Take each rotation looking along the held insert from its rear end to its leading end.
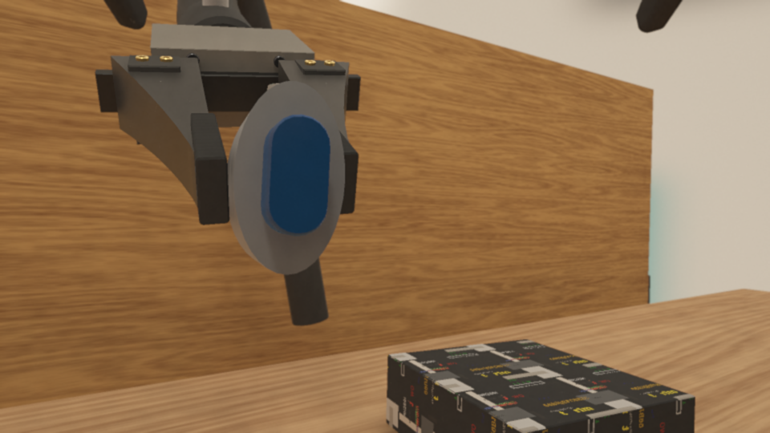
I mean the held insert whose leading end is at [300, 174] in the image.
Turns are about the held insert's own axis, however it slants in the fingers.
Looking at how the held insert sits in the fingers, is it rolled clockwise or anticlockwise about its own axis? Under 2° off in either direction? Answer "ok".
Anticlockwise
